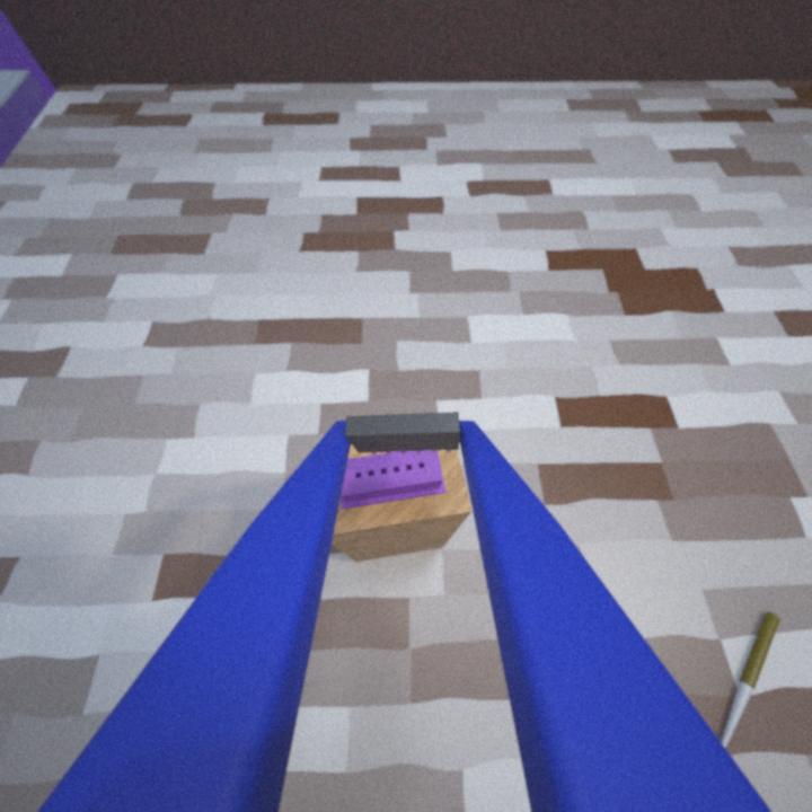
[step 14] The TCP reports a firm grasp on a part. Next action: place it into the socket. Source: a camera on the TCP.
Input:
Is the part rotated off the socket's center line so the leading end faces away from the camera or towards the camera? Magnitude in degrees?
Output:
away, 4°
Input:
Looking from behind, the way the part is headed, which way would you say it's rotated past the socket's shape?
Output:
Clockwise.
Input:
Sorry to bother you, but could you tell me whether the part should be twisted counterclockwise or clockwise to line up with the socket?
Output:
Counterclockwise
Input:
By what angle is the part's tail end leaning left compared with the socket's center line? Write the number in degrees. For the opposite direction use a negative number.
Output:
6
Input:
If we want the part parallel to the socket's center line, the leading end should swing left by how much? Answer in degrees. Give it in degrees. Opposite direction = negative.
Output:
6
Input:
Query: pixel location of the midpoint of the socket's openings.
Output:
[390, 470]
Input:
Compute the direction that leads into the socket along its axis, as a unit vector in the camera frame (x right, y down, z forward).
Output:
[-0.01, 0.45, 0.89]
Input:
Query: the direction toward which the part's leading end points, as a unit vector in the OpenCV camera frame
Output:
[0.10, 0.37, 0.92]
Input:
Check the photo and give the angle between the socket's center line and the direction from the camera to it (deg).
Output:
17°
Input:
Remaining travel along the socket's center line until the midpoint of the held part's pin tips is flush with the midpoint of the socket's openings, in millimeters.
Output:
23.2 mm
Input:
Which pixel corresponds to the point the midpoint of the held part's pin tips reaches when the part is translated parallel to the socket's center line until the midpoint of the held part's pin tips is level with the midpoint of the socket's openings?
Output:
[410, 471]
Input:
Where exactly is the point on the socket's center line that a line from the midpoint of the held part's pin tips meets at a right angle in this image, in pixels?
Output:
[387, 449]
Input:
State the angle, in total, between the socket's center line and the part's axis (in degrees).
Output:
8°
